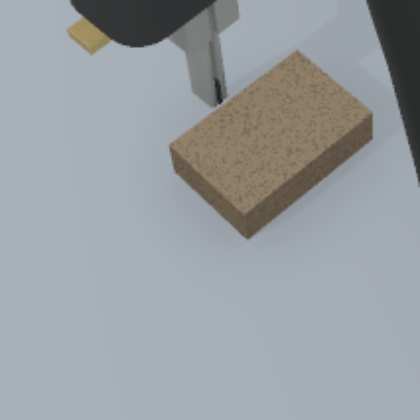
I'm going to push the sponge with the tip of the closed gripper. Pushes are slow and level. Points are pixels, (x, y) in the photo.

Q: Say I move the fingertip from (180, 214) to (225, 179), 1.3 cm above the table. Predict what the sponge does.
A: It slides along with almost no turn.
